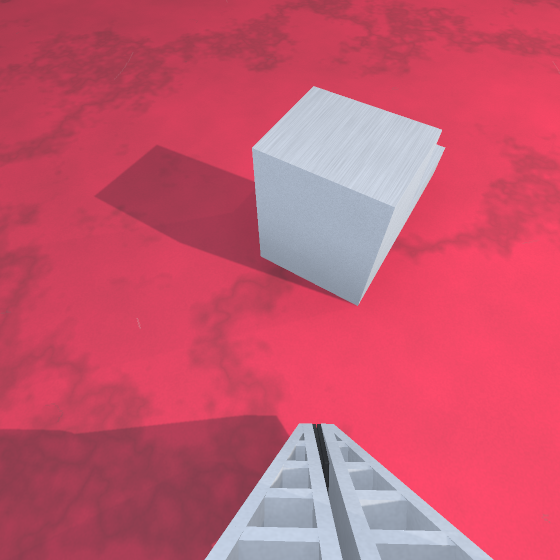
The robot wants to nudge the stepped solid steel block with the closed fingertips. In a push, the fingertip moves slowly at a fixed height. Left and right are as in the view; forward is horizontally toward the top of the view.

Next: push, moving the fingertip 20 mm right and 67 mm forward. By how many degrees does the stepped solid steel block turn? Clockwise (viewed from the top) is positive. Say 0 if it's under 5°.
-11

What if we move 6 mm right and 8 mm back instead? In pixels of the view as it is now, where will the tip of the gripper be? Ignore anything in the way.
[336, 481]

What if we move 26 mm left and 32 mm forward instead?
[235, 348]

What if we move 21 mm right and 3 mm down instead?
[383, 451]

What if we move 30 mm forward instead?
[311, 352]
